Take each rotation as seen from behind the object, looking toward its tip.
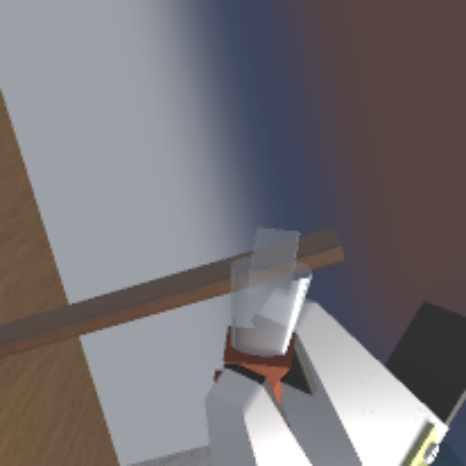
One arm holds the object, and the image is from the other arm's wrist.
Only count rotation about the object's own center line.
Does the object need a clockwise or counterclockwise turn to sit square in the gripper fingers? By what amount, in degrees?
counterclockwise, 23°
